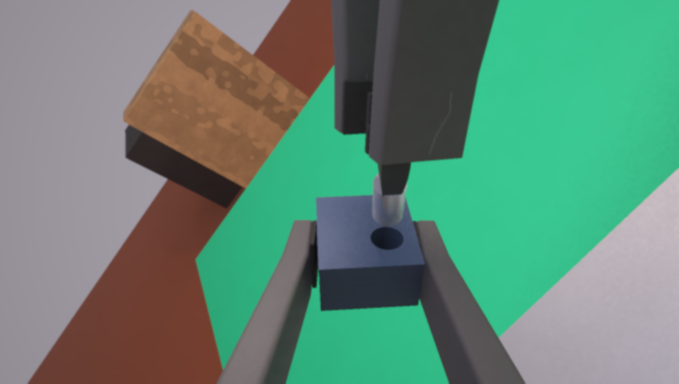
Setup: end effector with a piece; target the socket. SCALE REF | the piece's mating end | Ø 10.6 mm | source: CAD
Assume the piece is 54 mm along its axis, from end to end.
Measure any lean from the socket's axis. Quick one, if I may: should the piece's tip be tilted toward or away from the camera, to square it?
Toward

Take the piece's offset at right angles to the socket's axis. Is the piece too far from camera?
No

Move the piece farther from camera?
Yes
